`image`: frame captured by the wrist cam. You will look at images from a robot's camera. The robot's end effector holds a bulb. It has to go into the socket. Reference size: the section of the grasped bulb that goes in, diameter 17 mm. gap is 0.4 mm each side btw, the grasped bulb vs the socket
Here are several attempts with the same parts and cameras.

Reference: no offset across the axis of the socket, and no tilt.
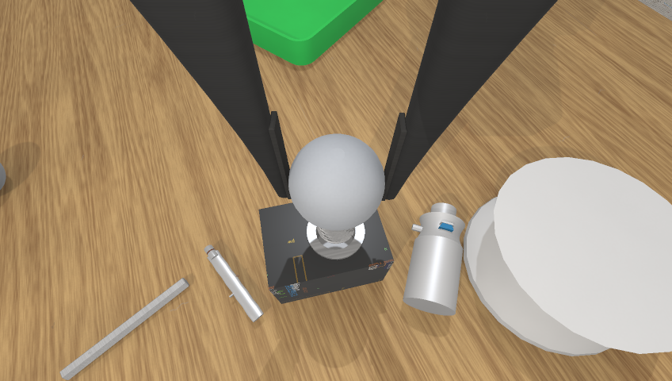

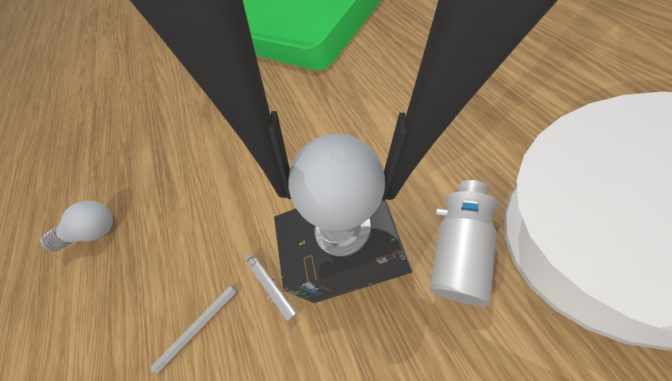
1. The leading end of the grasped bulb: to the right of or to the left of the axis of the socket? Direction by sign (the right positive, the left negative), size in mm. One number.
-1.2
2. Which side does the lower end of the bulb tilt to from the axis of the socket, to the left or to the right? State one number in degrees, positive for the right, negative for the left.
-19
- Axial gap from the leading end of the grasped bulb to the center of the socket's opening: 4.8 mm

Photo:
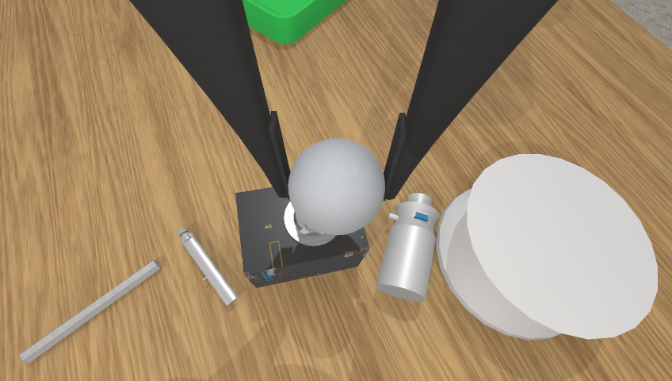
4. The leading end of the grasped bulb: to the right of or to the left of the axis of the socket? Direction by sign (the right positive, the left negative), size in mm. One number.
0.0
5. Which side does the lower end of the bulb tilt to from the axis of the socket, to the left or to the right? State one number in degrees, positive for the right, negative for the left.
-11
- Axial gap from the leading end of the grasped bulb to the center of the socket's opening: 3.2 mm

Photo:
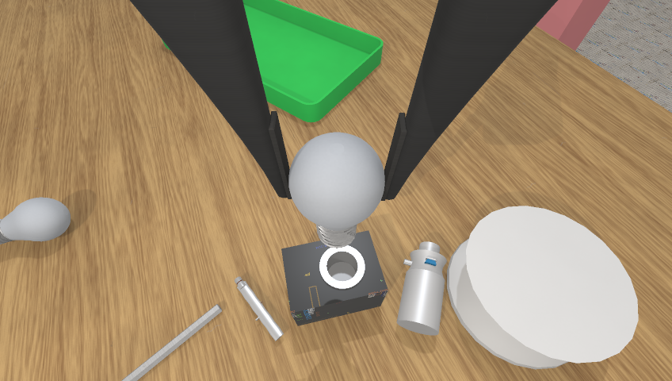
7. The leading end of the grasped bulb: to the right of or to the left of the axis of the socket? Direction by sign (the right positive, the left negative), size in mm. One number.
-3.1
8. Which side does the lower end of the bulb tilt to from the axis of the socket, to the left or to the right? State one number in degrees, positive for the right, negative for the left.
0
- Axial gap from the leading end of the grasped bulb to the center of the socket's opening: 49.9 mm

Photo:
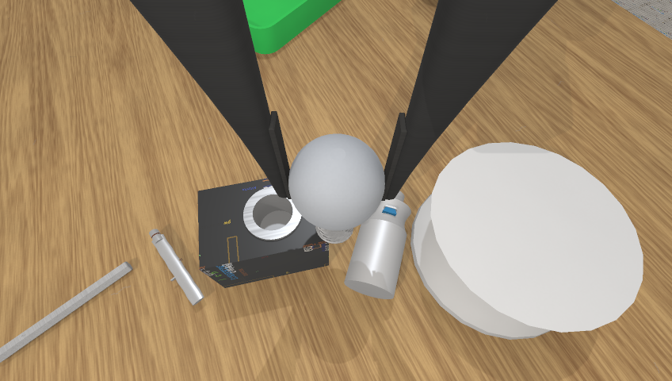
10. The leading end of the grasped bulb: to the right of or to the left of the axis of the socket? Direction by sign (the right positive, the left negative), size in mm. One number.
+25.4
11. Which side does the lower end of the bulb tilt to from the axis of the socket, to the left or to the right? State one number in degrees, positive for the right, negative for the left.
0
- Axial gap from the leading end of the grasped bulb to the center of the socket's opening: 0.3 mm

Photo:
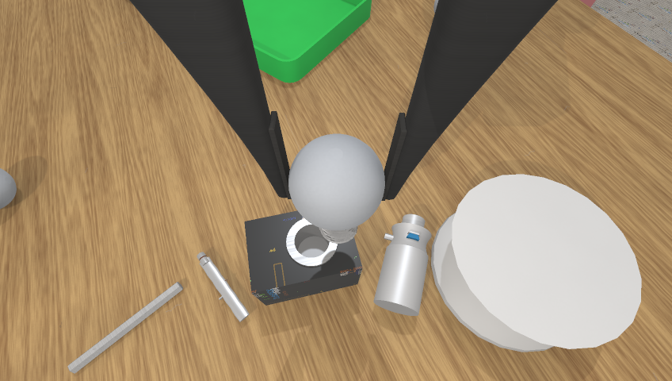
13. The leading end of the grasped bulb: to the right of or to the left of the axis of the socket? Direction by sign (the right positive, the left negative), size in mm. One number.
+12.8
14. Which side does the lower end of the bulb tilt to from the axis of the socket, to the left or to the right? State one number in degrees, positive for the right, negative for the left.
+2
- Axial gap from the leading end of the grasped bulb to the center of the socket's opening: 23.8 mm

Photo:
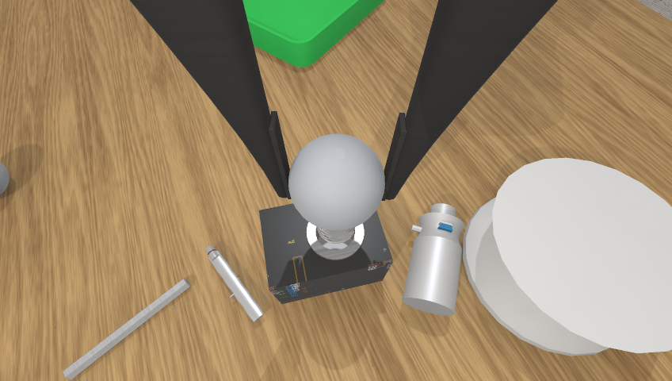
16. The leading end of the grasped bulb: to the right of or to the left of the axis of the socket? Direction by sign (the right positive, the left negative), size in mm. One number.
+0.2
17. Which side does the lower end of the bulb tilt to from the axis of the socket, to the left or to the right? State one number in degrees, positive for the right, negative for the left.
0
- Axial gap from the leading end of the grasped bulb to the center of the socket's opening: 6.1 mm

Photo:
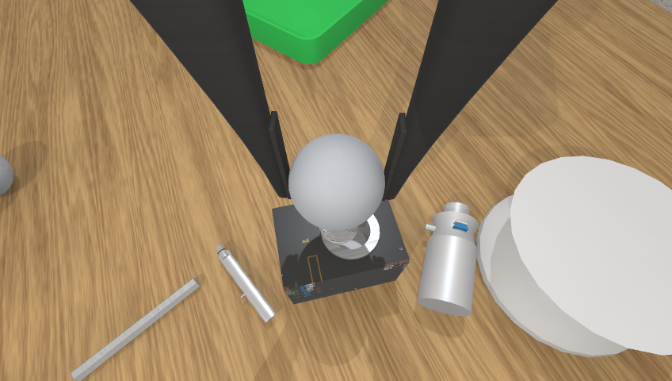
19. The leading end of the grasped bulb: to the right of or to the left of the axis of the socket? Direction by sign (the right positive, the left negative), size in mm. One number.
-5.1
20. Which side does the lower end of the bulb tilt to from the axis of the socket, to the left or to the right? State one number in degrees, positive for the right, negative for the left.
+2
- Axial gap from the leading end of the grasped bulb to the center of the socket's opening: 3.4 mm
